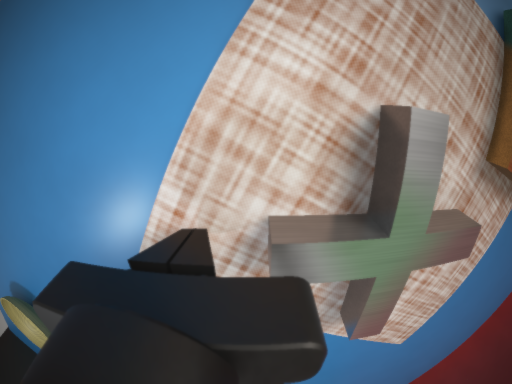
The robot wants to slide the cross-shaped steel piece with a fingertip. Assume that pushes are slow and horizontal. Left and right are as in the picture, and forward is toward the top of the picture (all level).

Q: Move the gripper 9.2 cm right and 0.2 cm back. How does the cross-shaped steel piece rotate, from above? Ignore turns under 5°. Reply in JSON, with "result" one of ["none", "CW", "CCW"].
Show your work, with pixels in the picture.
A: The push goes from [196, 236] to [341, 238].
In the picture, it goes mostly right.
The center of mass is at [390, 242]. Projected to the push's height, it's at [385, 236].
The push's line passes through the center of mass.
Pushing right, through the center of mass, slides it with almost no turn.
Answer: {"result": "none"}

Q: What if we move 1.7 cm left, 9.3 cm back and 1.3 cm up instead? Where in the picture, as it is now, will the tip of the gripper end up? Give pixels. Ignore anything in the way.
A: [190, 337]
